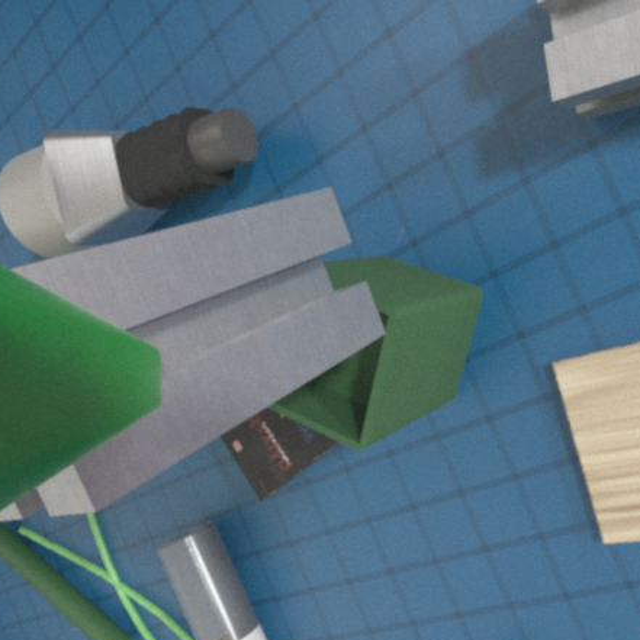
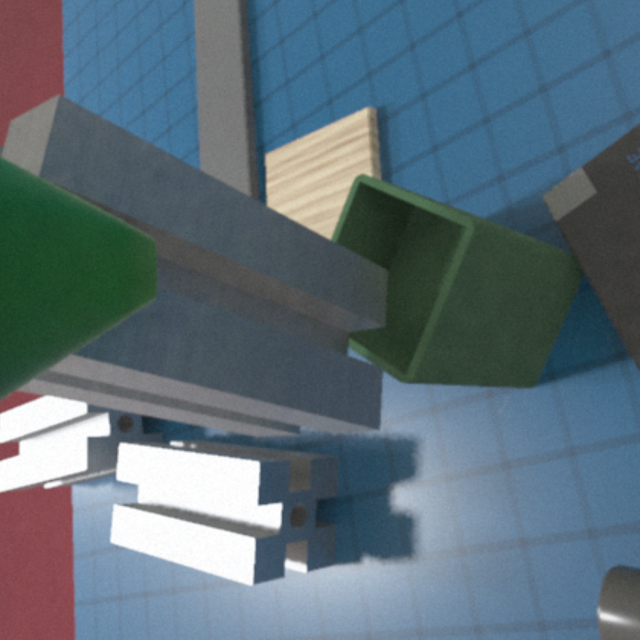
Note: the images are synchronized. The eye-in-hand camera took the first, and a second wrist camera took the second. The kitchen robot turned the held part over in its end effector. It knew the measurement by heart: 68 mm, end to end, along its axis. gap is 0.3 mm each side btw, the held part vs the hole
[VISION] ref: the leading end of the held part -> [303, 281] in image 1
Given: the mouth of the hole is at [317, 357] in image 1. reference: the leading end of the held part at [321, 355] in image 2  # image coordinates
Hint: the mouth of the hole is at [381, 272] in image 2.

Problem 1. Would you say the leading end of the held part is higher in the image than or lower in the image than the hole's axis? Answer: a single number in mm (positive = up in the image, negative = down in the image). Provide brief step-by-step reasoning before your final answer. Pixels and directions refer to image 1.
Tip at [303, 281], hole at [317, 357]
Gap along the axis ≈ 9.0 mm
Pushed straight in, it lands at [328, 277]
Its miss has a component of 75.6 px up in the image
Scale that way ≈ 4.51 px/mm
Offset = 75.6 / 4.51 = 16.8 mm
=> 16.8

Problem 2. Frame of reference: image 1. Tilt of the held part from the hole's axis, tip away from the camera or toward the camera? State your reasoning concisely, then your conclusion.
Tip at [303, 281]
30 mm back along its center line: [199, 325]
If it were straight, that would be at [198, 295]
The difference has a component of 8.5 px away from the camera
At about 4.19 px/mm, that's 8.5 / 4.19 = 2.0 mm
Its rear end leans asin(2.0 / 30) = 4° that way, so its tip points toward the camera
=> toward

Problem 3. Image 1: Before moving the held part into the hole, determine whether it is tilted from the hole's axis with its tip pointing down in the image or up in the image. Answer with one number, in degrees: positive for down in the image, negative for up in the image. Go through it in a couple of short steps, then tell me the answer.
Tip at [303, 281]
30 mm back along its center line: [199, 325]
If it were straight, that would be at [198, 295]
The difference has a component of 28.6 px down in the image
At about 5.87 px/mm, that's 28.6 / 5.87 = 4.9 mm
Its rear end leans asin(4.9 / 30) = 9° that way, so its tip points up in the image
=> -9

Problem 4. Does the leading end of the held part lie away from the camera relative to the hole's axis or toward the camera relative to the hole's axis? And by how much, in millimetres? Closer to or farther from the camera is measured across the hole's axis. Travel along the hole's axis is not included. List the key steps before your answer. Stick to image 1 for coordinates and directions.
Image 1: tip at [303, 281], hole at [317, 357]
Image 2: tip at [321, 355], hole at [381, 272]
Let g be the gap along the axis, d the offset away from image 1's camera, and s the offset downward in image 1
s ≈ -16.8 mm
In image 1 it looks -1.9 mm out along the axis: 0.6 g + 0.8 d + 0.07 s = -1.9
In image 2 it looks 7.9 mm out along the axis: 0.66 g - 0.72 d + 0.21 s = 7.9
Solving: g = 9.0 mm, d = -7.6 mm
=> toward, 7.6 mm

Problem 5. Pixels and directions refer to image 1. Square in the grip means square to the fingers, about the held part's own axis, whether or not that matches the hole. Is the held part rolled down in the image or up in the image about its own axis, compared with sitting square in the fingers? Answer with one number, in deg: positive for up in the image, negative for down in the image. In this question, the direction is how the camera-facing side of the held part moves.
10

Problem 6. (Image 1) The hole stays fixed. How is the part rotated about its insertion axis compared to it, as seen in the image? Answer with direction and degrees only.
counterclockwise 32 degrees

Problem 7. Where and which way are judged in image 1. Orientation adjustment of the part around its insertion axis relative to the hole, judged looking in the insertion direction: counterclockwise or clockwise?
clockwise
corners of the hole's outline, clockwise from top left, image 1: [276, 273], [389, 315], [359, 443], [256, 394]
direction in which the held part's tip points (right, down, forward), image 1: [0.52, -0.35, 0.78]
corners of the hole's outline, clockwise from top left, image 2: [359, 181], [466, 226], [406, 375], [309, 311]
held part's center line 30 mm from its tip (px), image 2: [203, 314]
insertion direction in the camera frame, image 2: [0.65, 0.16, 0.74]
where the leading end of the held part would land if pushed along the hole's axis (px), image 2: [352, 357]

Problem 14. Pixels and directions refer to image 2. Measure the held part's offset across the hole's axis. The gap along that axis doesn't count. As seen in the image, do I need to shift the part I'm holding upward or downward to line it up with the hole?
upward

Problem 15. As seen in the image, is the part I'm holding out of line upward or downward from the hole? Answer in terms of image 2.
downward
